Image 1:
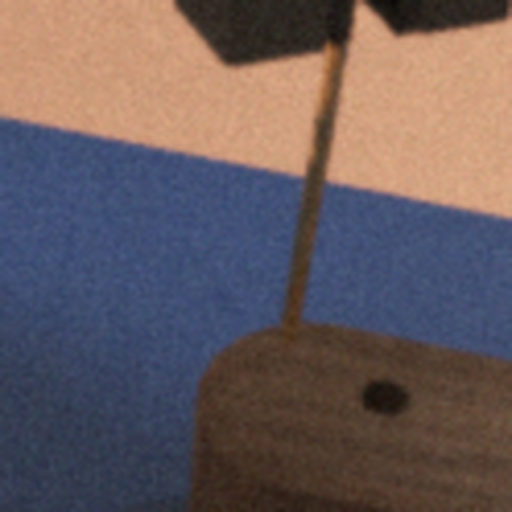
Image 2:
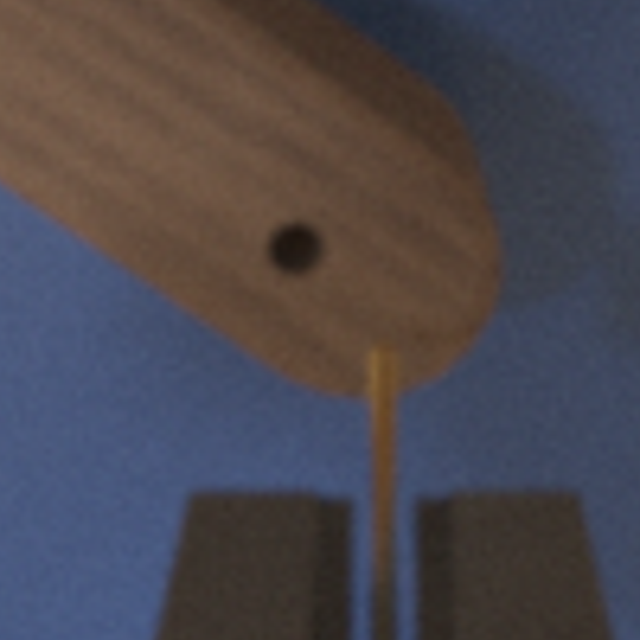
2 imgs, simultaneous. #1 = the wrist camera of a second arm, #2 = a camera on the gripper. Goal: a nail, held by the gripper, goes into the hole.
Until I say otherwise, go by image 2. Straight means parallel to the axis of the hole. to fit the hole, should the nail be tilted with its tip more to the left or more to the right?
left
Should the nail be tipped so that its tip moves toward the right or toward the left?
Its tip should move toward the left.
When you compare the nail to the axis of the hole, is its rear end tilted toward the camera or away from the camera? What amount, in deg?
0 deg
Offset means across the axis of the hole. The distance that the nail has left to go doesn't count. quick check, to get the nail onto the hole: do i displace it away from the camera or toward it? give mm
toward the camera, 7.7 mm
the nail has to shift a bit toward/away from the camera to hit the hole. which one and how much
toward, 7.7 mm
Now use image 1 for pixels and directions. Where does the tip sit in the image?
(286,347)
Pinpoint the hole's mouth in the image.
(384,397)
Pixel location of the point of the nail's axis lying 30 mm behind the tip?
(331,84)
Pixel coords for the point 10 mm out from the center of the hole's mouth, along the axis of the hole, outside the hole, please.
(396,318)
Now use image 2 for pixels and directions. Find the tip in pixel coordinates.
(384,340)
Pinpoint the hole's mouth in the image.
(296,249)
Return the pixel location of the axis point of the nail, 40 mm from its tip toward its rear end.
(384,580)
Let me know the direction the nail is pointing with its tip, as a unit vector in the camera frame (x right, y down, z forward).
[0.00, -0.31, 0.95]
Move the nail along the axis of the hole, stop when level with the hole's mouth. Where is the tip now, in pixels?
(382,329)
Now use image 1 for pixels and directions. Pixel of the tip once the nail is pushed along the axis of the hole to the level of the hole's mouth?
(284,366)
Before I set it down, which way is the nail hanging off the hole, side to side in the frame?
Left
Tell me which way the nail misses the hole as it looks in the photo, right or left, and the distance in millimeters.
Left, 9.5 millimeters
